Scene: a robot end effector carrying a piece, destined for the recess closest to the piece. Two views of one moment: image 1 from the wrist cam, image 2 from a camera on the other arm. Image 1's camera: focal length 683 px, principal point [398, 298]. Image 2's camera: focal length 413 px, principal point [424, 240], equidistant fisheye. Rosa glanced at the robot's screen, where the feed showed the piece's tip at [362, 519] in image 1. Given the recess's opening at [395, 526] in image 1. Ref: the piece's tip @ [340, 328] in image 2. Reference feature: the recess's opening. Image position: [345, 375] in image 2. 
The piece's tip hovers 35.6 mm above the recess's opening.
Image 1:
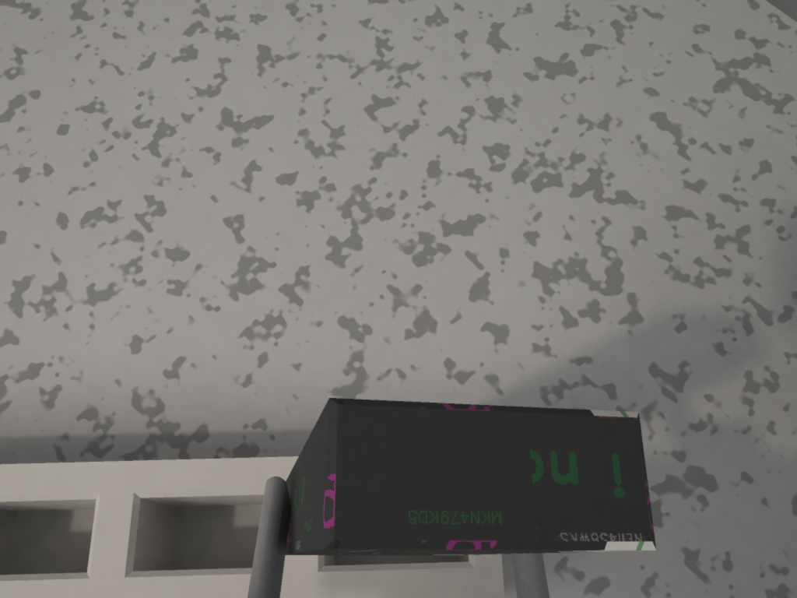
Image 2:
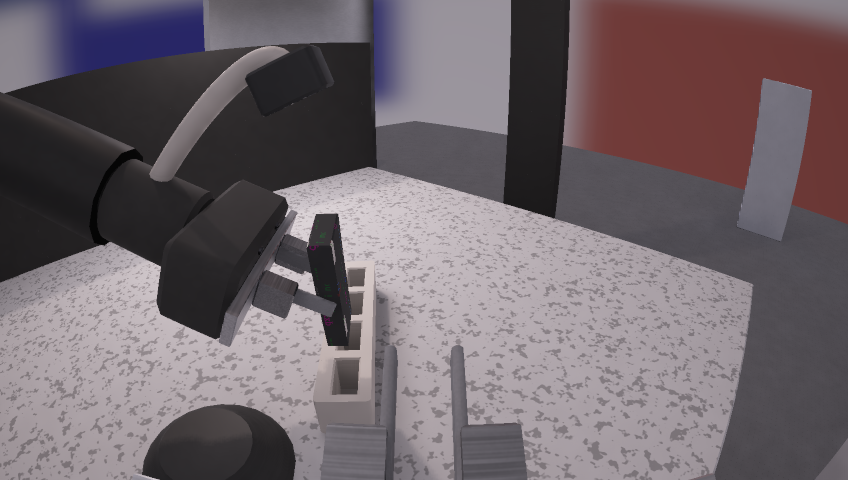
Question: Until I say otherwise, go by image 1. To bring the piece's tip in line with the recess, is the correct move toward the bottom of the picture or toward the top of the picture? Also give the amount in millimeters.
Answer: 0 mm

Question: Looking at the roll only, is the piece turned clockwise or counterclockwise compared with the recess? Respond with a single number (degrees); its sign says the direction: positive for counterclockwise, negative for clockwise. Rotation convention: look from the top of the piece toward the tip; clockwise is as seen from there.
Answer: -2

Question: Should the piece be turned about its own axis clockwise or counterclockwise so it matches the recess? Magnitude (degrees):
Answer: Counterclockwise, 2°

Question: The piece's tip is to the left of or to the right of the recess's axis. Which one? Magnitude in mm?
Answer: Left, 6 mm

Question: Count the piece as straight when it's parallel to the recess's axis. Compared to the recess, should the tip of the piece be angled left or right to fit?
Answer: Right.

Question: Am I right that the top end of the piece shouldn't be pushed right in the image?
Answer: Yes

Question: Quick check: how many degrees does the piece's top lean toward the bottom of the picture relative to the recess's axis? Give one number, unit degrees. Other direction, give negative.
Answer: 0
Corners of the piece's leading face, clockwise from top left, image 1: [287, 488], [435, 491], [436, 551], [284, 551]
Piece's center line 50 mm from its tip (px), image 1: [424, 498]
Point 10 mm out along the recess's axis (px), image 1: [395, 524]
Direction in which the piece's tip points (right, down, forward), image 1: [-0.21, 0.35, 0.91]
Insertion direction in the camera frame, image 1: [0.00, 0.36, 0.93]
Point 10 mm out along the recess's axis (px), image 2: [344, 364]
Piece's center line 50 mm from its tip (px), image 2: [329, 268]
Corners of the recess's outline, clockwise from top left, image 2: [335, 358], [359, 358], [357, 392], [331, 393]
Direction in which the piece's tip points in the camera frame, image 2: [-0.01, 0.81, 0.59]
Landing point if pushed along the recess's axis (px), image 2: [346, 369]
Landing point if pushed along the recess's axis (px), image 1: [369, 528]

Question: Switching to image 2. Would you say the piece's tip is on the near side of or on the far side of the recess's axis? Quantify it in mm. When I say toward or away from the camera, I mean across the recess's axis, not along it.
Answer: Far side, 6 mm

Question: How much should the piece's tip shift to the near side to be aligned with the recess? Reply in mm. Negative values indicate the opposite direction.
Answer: +6
